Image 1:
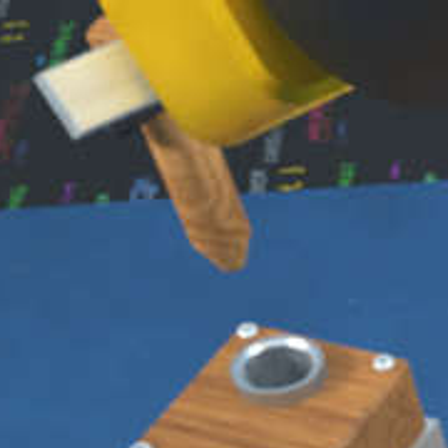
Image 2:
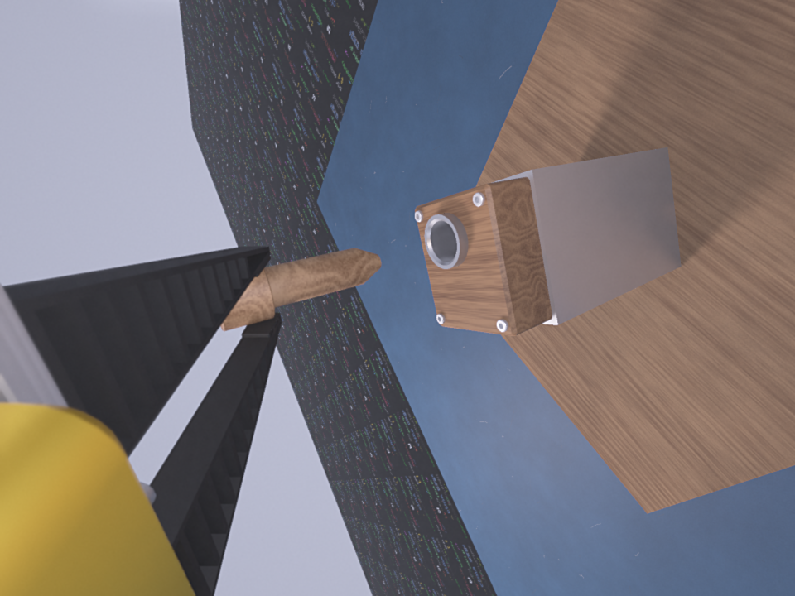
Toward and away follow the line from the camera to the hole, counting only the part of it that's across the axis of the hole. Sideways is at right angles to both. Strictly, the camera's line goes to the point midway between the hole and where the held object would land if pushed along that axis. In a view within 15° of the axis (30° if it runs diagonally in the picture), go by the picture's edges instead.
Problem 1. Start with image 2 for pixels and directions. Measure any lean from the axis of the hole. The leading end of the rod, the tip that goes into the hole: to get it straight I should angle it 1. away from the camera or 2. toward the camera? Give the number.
1

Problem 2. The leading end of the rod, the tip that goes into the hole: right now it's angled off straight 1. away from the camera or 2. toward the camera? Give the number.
2

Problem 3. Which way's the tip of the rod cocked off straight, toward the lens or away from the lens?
Toward

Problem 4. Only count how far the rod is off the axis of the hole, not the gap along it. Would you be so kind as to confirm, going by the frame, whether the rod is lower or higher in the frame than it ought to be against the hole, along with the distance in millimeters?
Lower, 1 mm

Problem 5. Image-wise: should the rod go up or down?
Up

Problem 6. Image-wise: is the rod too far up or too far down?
Too far down
